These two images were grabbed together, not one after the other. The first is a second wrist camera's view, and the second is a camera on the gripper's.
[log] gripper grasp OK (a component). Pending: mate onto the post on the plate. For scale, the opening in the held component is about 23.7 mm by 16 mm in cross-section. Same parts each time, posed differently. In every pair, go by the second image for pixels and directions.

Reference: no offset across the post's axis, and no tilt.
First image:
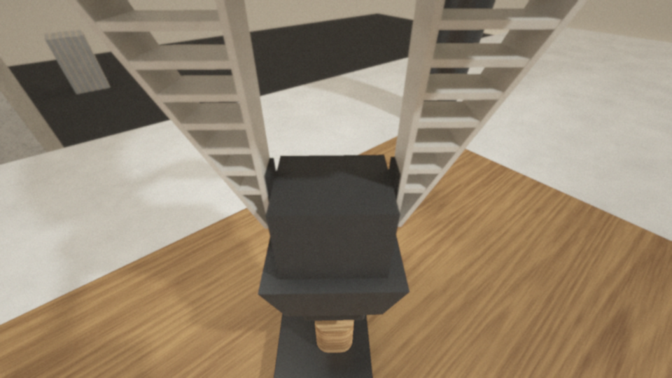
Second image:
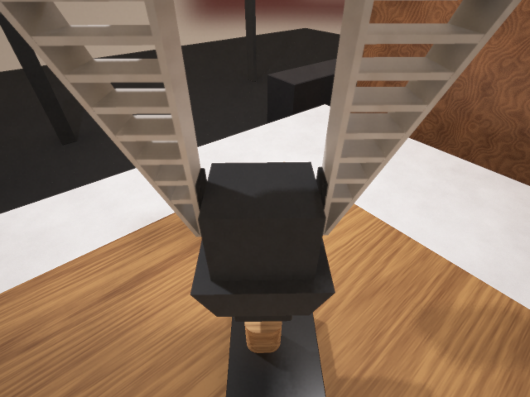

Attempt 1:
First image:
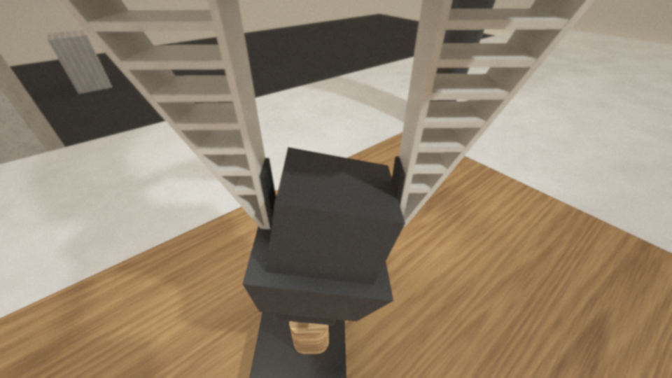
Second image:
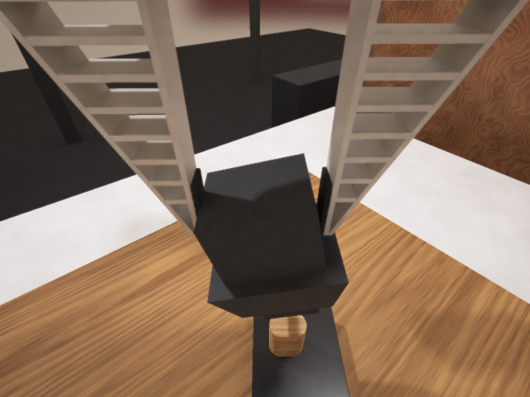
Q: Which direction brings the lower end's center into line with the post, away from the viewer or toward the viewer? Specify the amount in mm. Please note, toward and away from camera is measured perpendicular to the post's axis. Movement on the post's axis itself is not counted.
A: Toward, 2.8 mm
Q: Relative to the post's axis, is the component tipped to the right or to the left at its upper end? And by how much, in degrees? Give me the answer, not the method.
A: Left, 12.4 deg
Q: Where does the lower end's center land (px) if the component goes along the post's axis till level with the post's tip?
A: [287, 320]
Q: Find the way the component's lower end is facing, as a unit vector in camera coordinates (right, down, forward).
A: [0.22, 0.73, 0.65]

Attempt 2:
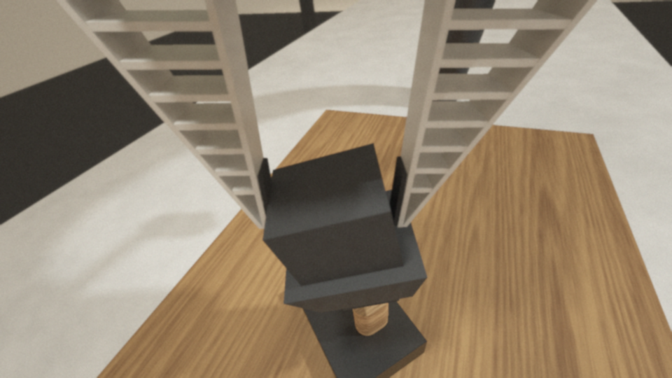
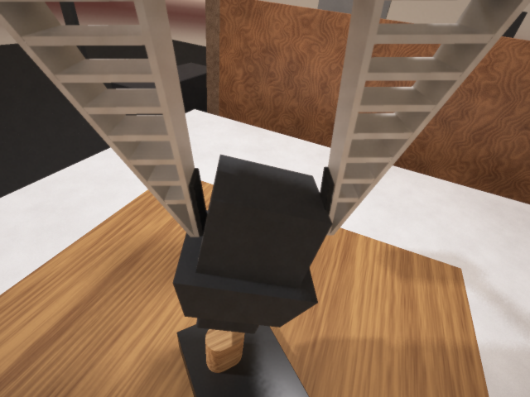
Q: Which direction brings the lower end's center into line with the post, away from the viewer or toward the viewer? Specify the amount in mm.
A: Toward, 2.0 mm
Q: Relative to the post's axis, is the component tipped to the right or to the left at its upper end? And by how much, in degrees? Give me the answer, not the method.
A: Right, 10.2 deg
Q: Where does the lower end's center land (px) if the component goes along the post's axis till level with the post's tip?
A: [226, 331]
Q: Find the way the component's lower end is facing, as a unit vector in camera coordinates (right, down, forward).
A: [-0.28, 0.81, 0.52]

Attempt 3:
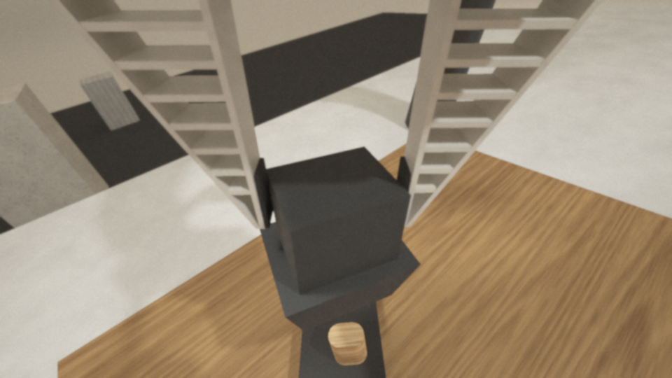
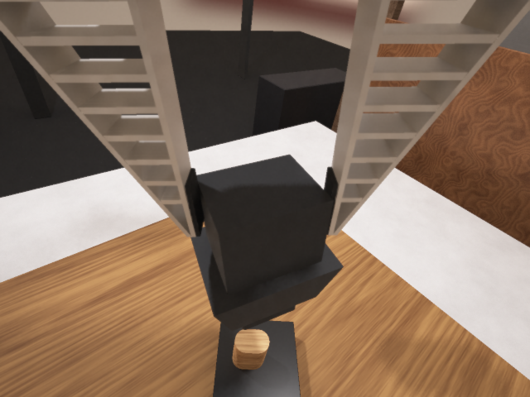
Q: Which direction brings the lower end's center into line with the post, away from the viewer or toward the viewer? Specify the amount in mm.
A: Toward, 2.2 mm
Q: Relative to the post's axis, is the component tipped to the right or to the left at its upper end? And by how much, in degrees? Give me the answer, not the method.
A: Left, 7.7 deg
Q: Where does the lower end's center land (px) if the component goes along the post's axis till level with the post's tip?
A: [253, 337]
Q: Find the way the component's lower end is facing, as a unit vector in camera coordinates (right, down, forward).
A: [0.00, 0.77, 0.64]
